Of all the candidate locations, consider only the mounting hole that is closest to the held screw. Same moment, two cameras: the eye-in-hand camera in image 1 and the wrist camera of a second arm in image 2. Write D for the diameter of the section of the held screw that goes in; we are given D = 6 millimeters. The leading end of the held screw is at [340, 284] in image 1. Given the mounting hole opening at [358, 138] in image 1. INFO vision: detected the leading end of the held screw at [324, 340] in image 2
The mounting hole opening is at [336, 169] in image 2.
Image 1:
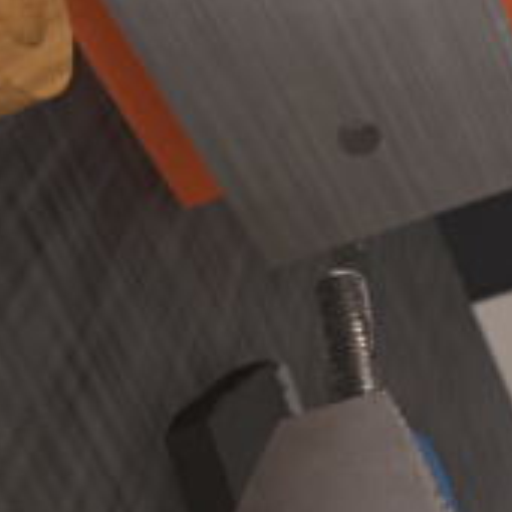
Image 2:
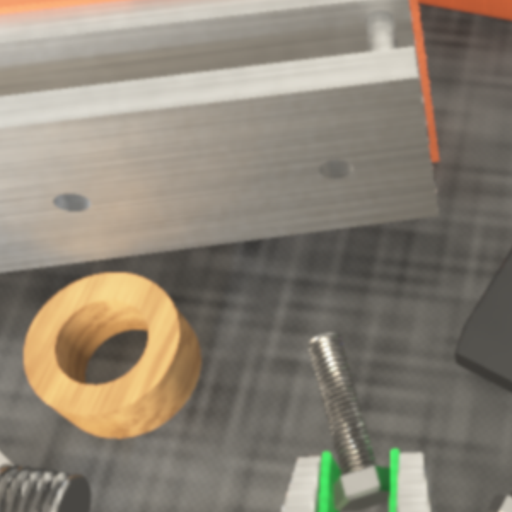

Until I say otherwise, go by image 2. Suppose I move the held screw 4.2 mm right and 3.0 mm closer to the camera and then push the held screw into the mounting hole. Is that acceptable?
No. Tilt the held screw's back end 10 degrees left, pivoting on its tip. Then make that move, and push it straight in.
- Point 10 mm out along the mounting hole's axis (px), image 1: [362, 183]
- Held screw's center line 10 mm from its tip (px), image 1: [349, 357]
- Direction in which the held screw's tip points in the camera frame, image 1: [-0.04, -0.70, 0.71]
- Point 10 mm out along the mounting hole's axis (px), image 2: [339, 216]
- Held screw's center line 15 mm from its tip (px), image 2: [345, 420]
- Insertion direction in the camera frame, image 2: [-0.14, -0.89, 0.44]
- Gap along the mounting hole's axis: 32.7 mm
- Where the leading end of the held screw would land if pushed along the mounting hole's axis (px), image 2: [313, 179]
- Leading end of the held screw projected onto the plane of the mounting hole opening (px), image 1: [329, 120]

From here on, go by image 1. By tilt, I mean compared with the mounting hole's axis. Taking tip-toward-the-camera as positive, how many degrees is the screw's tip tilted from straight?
10 degrees

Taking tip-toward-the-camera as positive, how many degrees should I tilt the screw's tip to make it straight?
-10 degrees

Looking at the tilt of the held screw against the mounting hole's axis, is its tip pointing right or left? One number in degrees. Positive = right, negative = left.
-2
